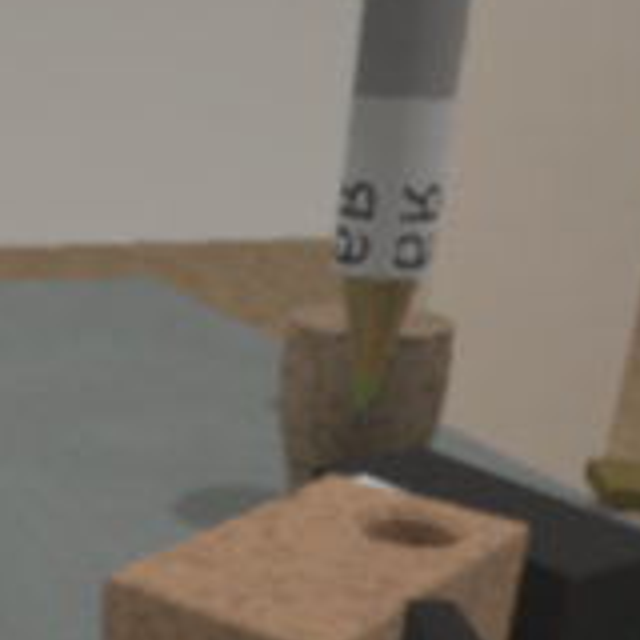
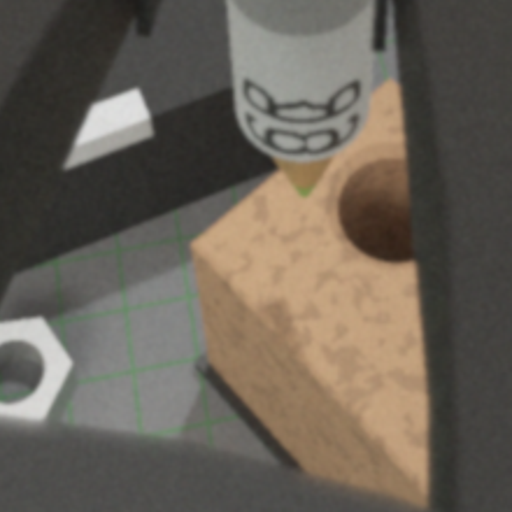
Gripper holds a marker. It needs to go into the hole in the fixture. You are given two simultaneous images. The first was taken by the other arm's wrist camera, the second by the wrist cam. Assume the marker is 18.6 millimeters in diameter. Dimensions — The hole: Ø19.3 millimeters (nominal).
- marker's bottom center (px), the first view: (362, 407)
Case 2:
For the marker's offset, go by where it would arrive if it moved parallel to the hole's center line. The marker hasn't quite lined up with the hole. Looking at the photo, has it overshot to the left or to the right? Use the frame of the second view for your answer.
It has overshot to the left.
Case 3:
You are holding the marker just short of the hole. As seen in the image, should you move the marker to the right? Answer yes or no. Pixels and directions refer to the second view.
Yes
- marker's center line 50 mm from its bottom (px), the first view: (397, 141)
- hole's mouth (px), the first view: (411, 526)
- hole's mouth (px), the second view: (395, 204)
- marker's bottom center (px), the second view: (304, 192)
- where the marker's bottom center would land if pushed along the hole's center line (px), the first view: (350, 501)
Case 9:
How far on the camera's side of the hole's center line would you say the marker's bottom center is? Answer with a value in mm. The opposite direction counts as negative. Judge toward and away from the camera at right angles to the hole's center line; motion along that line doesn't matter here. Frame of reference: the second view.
9
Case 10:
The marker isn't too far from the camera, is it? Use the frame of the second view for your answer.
No, it isn't.
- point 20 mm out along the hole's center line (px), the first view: (427, 429)
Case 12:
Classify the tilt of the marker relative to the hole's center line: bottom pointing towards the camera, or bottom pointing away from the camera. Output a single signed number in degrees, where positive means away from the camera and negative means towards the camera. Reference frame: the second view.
0.0
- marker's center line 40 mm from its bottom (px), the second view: (302, 50)
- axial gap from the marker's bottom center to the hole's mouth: 20 mm
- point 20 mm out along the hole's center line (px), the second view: (400, 145)
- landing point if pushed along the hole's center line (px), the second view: (305, 249)
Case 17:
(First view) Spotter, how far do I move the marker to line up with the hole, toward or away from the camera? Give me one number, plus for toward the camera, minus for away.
+11 mm
